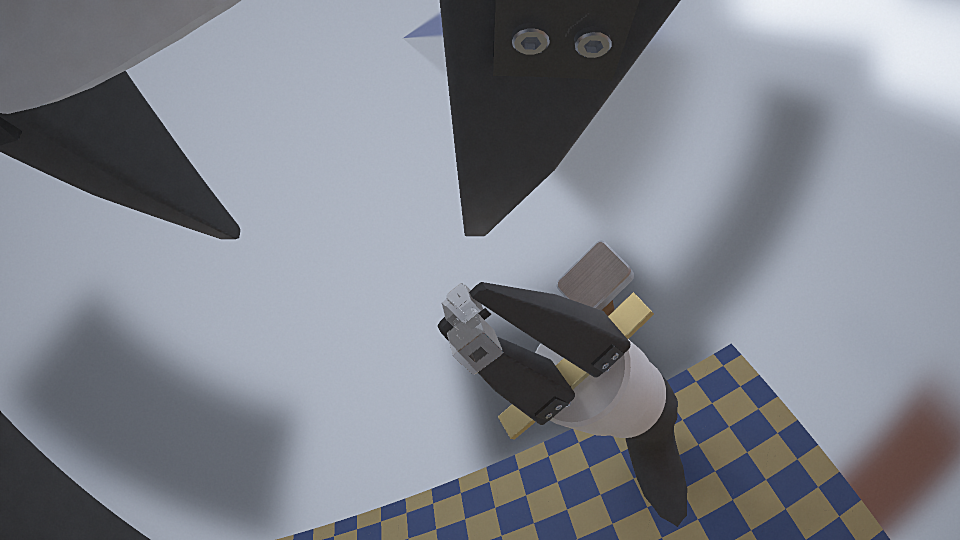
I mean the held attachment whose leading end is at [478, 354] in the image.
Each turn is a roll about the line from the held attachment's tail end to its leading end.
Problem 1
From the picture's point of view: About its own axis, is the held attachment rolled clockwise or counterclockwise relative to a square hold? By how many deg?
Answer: Clockwise, 7.7°
